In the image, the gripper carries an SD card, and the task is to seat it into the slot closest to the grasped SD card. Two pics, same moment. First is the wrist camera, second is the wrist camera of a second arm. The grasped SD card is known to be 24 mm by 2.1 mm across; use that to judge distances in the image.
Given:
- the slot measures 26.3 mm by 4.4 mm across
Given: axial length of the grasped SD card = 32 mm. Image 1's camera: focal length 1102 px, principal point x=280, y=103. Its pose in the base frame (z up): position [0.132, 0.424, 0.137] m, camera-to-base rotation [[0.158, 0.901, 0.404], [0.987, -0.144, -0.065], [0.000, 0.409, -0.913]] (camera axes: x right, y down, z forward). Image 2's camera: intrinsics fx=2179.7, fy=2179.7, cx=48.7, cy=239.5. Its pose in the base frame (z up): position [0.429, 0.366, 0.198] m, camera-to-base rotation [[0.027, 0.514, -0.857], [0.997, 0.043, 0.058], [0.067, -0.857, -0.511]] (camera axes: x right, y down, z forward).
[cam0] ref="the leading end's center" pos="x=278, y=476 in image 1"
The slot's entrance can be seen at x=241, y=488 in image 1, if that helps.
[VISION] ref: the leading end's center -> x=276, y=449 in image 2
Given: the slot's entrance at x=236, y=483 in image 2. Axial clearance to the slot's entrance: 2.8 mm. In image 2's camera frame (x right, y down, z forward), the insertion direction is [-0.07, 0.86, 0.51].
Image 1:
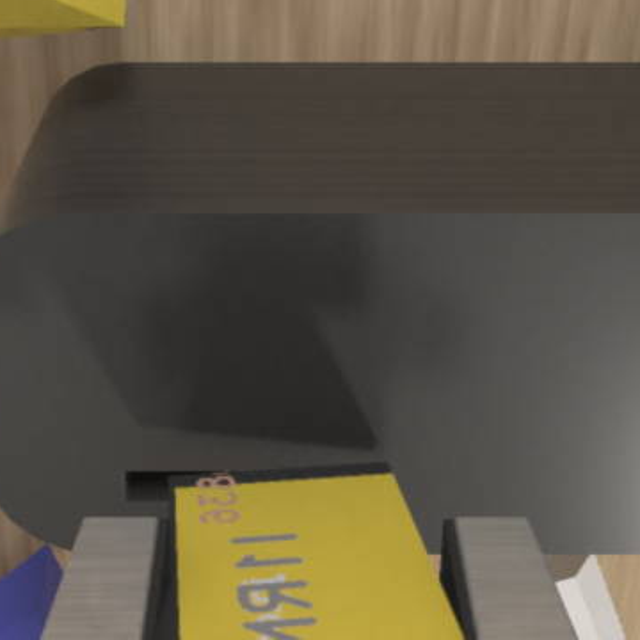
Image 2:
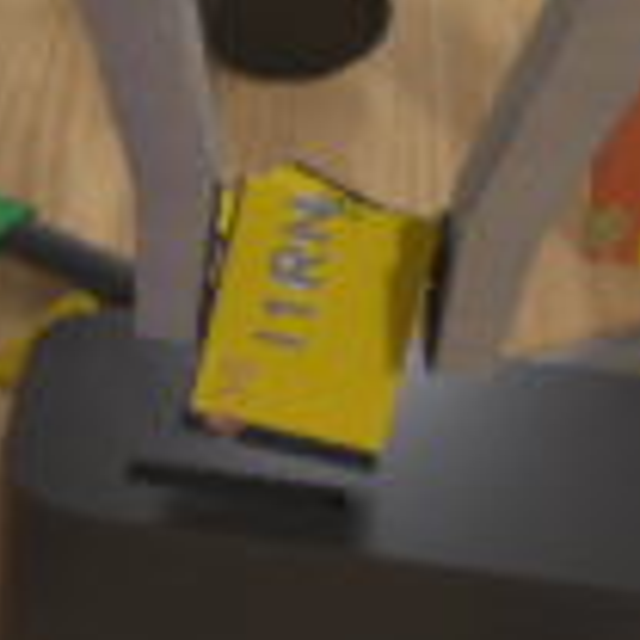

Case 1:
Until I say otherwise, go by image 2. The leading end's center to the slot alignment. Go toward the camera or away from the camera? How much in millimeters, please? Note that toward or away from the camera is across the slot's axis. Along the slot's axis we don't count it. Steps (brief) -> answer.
Image 2: leading end at x=276, y=449, slot at x=236, y=483
Image 1: leading end at x=278, y=476, slot at x=241, y=488
Let g be the gap along the axis, d the offset away from image 2's camera, and s the offset to the right in image 2
s ≈ 4.1 mm
In image 2 it looks 4.8 mm out along the axis: 0.8 g + 0.6 d - 0.01 s = 4.8
In image 1 it looks -1.3 mm out along the axis: 0.69 g - 0.73 d - 0.01 s = -1.3
Solving: g = 2.8 mm, d = 4.4 mm
Answer: Toward, 4.4 mm

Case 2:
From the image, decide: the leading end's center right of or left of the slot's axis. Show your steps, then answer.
Leading end at x=276, y=449, slot at x=236, y=483
Gap along the axis ≈ 2.8 mm
Pushed straight in, it lands at x=273, y=467
Its miss has a component of 34.3 px right
Scale that way ≈ 8.33 px/mm
Offset = 34.3 / 8.33 = 4.1 mm
Answer: Right

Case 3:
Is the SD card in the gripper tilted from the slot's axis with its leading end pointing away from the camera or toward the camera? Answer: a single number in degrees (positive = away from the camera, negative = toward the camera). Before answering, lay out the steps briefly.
If it were straight, the SD card would be seen about 54° from end-on
It's seen about 70° from end-on
Its back end leans 70 - 54 = 16° away from the camera, so its leading end points toward the camera
Answer: -16
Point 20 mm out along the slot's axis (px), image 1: x=234, y=638
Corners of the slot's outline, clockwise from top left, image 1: x=123, y=473, x=358, y=473, x=357, y=503, x=126, y=503
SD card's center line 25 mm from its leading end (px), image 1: x=309, y=616
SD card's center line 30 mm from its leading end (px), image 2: x=336, y=215
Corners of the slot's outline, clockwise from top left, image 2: x=129, y=458, x=346, y=487, x=345, y=509, x=125, y=480
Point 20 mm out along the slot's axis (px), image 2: x=255, y=345
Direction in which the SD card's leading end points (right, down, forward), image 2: [-0.21, 0.94, 0.28]
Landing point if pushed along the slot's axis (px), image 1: x=278, y=458
